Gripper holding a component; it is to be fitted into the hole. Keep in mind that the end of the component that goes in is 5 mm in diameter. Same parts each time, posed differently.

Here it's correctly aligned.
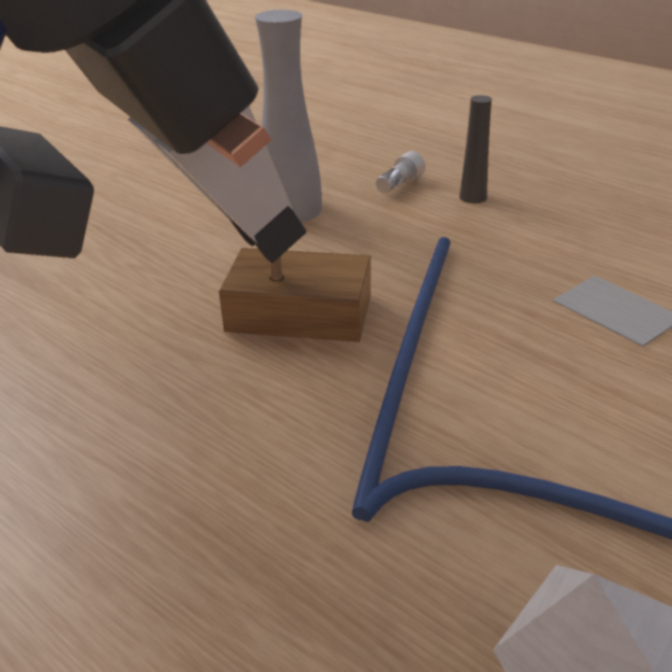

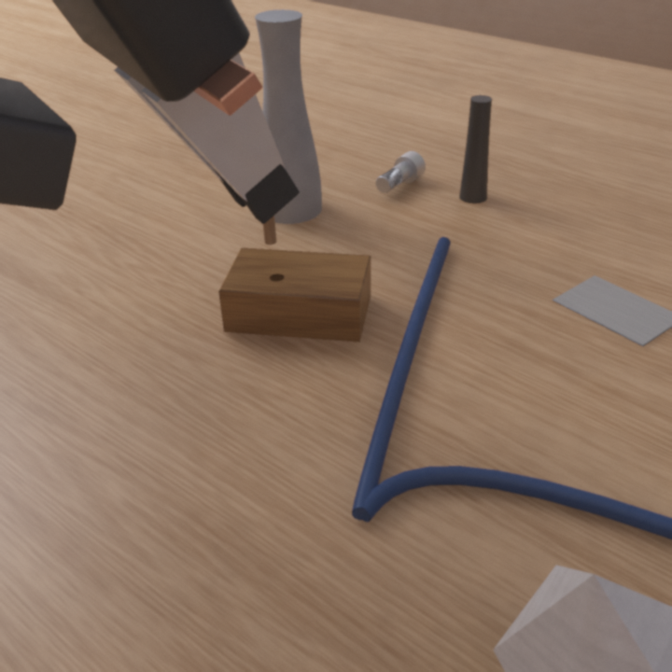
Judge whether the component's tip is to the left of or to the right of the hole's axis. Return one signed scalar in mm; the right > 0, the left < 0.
-1

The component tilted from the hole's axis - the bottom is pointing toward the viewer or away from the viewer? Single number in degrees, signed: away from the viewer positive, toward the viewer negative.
-2
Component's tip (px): (270, 242)
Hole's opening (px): (276, 277)
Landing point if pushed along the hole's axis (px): (273, 279)
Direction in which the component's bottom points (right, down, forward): [0.04, 0.83, 0.56]
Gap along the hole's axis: 18 mm

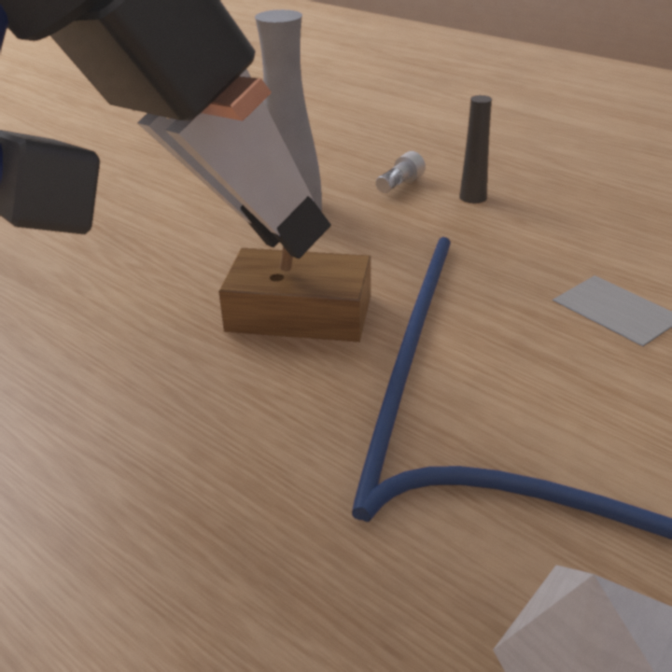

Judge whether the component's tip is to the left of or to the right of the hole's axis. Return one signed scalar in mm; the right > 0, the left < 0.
4

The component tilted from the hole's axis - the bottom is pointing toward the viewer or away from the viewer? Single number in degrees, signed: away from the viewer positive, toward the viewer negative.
14
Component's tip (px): (285, 267)
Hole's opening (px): (276, 277)
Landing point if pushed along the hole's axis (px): (286, 273)
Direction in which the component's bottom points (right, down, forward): [-0.16, 0.65, 0.75]
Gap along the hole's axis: 3 mm

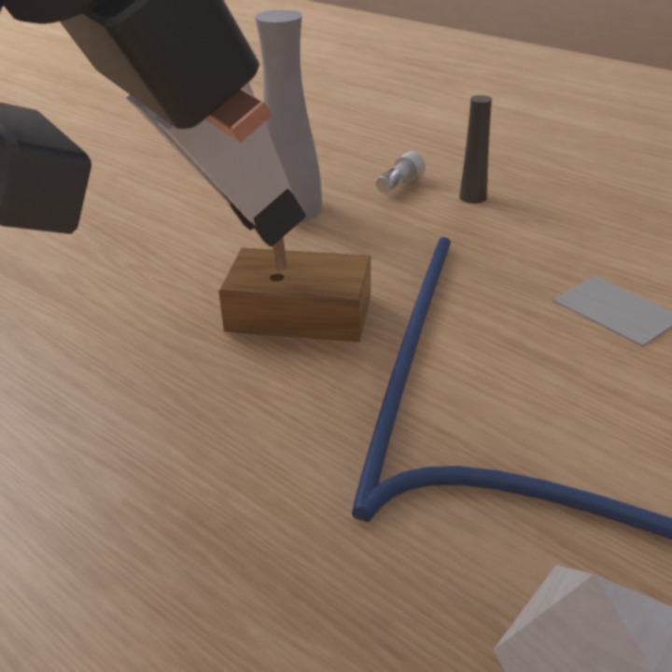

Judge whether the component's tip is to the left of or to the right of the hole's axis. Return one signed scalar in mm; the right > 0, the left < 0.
2

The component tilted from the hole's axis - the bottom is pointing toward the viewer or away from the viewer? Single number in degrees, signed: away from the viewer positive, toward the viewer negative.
-9
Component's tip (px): (281, 267)
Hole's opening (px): (276, 277)
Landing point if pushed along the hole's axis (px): (282, 282)
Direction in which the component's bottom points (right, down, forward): [0.09, 0.89, 0.45]
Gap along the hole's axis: 7 mm
